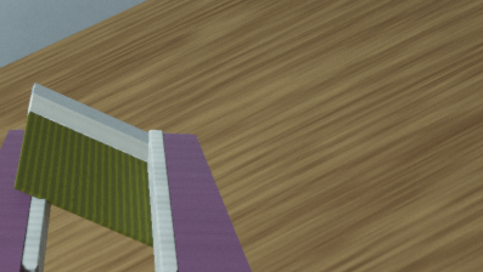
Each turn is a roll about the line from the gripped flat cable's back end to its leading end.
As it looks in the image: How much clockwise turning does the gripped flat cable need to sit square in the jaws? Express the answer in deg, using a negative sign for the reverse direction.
-25
